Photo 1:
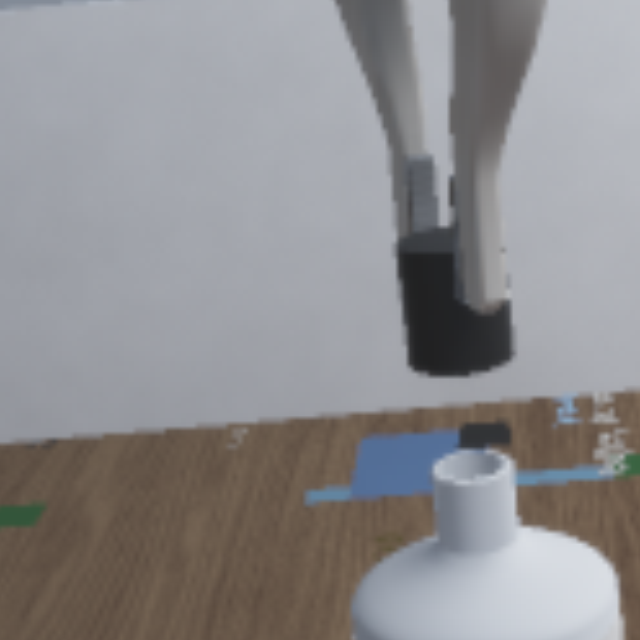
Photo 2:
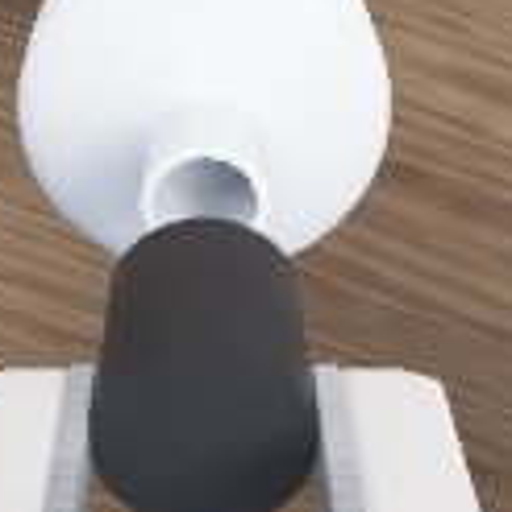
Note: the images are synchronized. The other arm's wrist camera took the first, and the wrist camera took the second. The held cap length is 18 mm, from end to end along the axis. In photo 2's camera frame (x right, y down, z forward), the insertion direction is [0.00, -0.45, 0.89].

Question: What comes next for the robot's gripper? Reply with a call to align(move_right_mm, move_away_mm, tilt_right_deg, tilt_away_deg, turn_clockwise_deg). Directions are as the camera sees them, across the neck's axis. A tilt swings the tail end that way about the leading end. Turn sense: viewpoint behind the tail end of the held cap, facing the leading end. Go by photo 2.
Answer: align(0.1, 0.2, 1, 0, 0)
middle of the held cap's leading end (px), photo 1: (461, 359)
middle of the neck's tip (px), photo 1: (471, 465)
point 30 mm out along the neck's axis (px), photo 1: (451, 265)
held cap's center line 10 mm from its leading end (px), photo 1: (454, 291)
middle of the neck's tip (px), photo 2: (205, 205)
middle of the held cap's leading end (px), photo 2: (204, 298)
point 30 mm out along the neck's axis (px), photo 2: (207, 410)
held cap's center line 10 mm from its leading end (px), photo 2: (204, 374)
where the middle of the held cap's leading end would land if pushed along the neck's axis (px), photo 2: (204, 203)
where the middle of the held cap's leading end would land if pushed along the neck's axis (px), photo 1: (472, 465)
